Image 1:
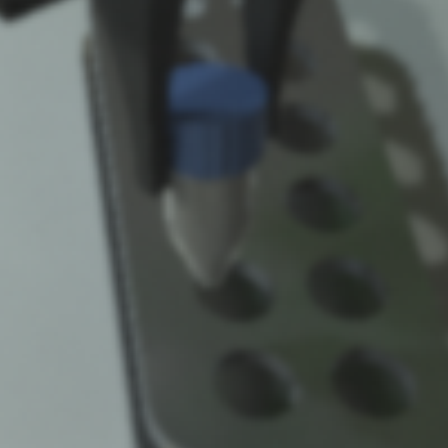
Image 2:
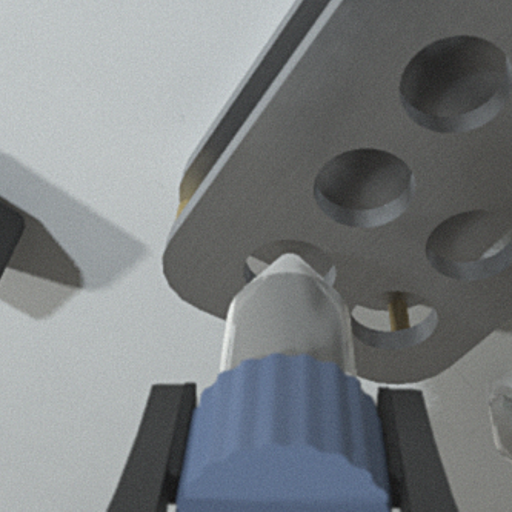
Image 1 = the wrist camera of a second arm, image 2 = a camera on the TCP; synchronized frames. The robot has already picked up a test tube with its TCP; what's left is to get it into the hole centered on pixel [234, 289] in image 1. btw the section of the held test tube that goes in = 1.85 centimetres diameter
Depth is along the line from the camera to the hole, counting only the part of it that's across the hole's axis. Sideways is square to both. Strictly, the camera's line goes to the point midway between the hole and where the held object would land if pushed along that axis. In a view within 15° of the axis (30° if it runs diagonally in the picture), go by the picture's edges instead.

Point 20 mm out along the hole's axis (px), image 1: (247, 237)
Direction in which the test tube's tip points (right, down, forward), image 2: [0.00, -0.40, 0.91]
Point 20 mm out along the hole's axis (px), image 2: (371, 265)

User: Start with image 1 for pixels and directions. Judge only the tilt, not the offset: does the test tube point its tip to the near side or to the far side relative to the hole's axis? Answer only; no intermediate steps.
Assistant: Near side

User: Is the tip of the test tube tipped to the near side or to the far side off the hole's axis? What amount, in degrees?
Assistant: Near side, 9°

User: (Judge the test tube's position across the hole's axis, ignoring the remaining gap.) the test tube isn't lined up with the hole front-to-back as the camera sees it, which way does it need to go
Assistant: back, away from the camera
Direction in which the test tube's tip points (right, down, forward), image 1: [0.14, 0.81, 0.57]

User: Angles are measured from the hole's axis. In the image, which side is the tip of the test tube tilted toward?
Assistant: Right

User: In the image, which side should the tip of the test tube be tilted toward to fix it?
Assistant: Left
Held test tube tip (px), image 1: (210, 279)
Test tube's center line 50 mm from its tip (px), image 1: (209, 98)
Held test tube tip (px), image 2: (290, 265)
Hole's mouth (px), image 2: (364, 189)
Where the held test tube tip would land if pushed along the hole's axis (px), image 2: (292, 201)
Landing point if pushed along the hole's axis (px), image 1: (200, 323)

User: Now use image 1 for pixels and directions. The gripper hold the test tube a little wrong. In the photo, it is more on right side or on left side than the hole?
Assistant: Left side
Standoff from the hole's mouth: 17 mm

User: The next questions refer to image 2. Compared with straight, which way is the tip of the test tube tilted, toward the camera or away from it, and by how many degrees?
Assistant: Away from the camera, 13°

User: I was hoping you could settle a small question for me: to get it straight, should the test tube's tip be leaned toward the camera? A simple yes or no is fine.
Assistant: Yes
